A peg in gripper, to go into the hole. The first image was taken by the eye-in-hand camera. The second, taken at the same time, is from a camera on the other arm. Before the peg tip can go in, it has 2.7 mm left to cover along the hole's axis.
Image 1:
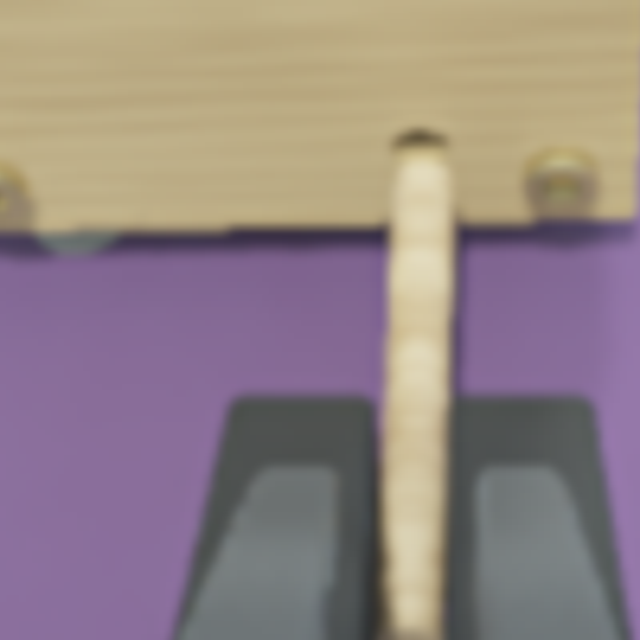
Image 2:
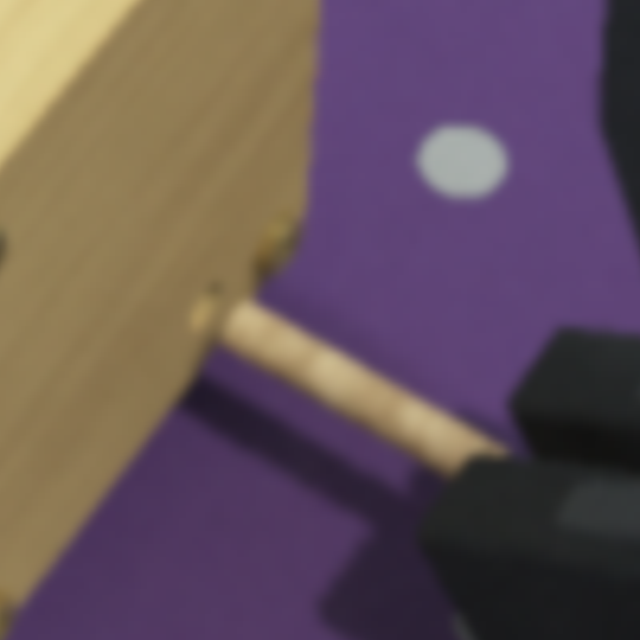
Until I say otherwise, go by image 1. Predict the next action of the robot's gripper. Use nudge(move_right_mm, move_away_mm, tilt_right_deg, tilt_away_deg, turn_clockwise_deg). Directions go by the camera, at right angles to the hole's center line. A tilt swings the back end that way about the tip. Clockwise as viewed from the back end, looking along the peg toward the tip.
nudge(-0.3, -0.4, 1, 0, 0)
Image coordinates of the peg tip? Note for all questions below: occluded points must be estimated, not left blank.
[423, 181]
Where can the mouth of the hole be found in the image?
[420, 148]
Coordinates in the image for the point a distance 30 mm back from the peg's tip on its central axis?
[411, 550]
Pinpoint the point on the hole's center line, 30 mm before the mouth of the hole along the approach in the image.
[416, 511]
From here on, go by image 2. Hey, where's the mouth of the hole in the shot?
[205, 306]
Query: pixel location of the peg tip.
[236, 324]
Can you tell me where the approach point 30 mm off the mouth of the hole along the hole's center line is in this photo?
[540, 496]
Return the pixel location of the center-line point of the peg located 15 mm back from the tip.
[399, 419]
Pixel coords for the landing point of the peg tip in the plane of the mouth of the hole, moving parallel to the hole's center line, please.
[207, 307]
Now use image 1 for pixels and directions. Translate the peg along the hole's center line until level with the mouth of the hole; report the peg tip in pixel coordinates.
[424, 152]
